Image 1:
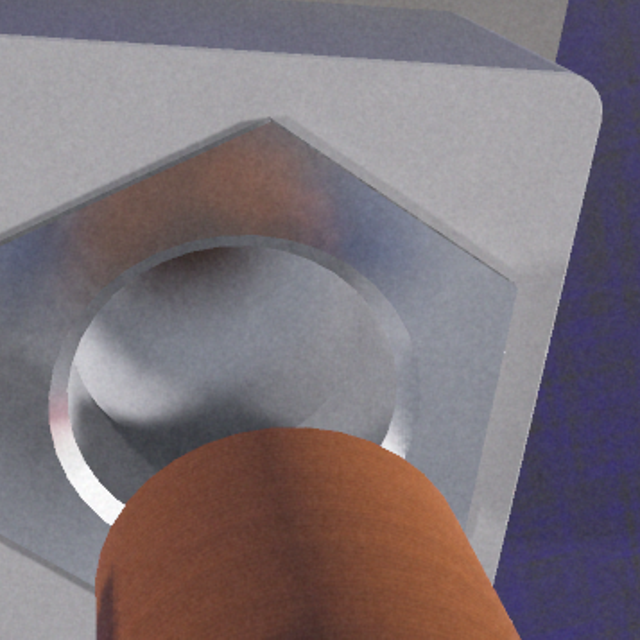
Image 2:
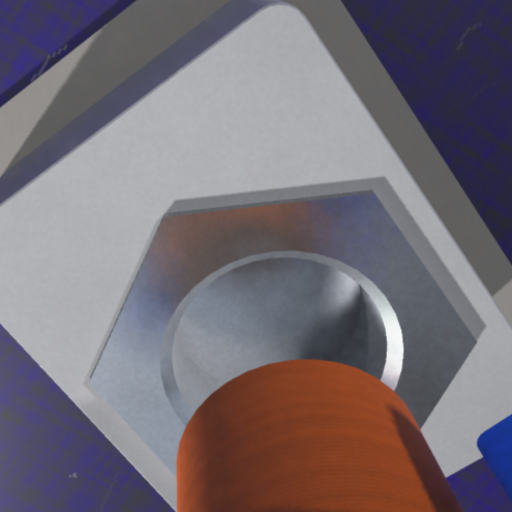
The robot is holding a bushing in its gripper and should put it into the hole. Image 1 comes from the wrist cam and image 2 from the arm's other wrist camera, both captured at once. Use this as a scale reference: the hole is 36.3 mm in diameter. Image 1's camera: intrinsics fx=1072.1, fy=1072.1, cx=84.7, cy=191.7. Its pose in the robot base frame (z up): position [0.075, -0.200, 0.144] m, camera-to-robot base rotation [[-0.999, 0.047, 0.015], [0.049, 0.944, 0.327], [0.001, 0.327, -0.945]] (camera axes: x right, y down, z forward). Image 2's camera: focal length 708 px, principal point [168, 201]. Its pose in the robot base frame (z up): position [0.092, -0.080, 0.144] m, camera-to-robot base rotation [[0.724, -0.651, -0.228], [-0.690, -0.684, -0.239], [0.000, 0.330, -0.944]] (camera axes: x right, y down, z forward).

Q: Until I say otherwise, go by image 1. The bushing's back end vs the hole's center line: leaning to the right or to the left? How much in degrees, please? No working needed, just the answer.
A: Left, 0.1 deg

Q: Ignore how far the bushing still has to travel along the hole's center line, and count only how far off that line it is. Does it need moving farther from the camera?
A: No.

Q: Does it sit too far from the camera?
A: Yes.
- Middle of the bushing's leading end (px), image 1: [280, 589]
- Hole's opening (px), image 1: [234, 407]
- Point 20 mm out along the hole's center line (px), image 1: [263, 521]
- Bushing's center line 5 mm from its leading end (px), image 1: [291, 630]
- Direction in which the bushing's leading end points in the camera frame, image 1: [0.00, -0.33, 0.94]
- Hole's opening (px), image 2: [281, 362]
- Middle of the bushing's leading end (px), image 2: [298, 466]
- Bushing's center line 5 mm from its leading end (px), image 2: [305, 493]
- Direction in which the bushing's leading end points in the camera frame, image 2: [0.00, -0.33, 0.94]
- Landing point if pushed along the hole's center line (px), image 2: [270, 356]
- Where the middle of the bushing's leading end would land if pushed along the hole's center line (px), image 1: [238, 424]

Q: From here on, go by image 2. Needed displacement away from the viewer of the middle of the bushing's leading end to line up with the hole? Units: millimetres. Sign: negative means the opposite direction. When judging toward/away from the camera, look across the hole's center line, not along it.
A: 1.6

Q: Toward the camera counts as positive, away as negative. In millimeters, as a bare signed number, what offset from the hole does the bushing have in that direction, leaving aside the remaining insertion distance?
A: 1.6
